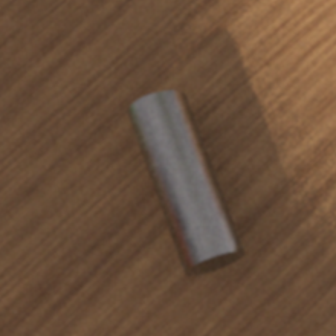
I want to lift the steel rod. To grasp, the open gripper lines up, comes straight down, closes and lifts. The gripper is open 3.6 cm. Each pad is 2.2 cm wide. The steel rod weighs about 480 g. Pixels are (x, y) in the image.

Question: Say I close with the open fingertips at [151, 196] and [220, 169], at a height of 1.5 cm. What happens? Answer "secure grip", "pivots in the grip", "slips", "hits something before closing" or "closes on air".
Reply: secure grip
